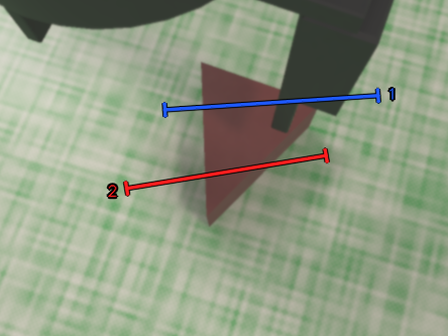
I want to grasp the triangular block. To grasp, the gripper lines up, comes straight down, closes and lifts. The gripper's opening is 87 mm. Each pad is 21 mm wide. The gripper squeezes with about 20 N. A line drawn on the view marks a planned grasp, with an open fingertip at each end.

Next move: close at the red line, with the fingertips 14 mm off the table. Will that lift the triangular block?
Yes.
